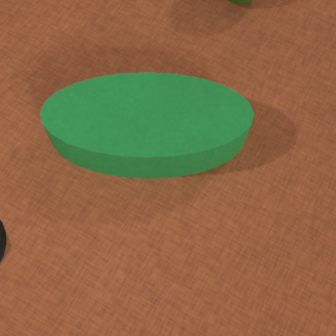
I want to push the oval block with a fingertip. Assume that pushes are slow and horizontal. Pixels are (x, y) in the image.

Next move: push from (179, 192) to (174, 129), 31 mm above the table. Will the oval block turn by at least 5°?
Yes
